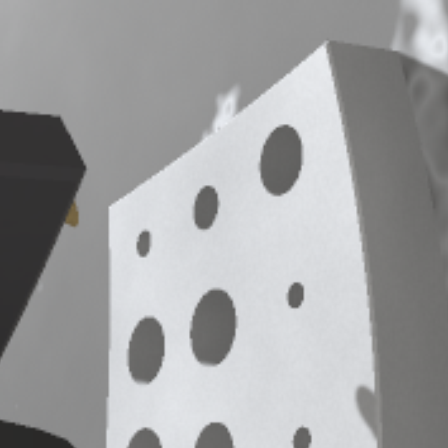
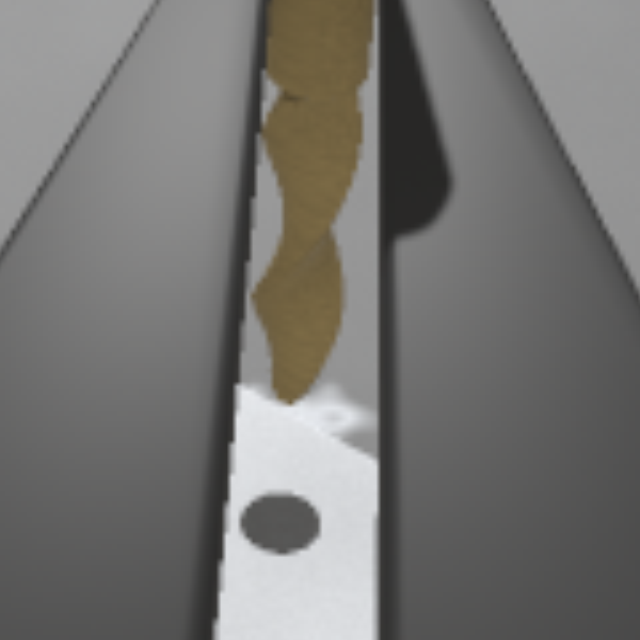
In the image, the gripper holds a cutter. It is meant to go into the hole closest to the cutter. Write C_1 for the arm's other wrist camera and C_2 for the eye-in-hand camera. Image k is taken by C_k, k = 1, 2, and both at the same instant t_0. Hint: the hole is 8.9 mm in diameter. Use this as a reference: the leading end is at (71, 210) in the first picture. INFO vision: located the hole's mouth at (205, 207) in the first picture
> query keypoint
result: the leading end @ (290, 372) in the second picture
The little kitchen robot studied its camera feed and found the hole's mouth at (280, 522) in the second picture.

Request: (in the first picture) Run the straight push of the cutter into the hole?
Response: No. Move the cutter 0.002 m up in the image and 0.003 m away from the camera. Then push it straight in.
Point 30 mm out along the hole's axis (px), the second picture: (296, 357)
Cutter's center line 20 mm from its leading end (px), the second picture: (302, 235)
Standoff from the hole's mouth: 0.032 m
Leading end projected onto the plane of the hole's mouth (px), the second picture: (274, 547)
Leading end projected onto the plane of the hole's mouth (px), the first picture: (211, 220)
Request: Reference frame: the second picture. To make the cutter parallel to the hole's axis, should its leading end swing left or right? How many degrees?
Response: 0°
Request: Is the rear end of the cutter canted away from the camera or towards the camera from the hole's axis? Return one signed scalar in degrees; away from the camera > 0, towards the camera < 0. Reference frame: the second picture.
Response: 0
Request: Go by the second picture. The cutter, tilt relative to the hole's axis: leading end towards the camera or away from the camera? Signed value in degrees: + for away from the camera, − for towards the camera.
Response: 0
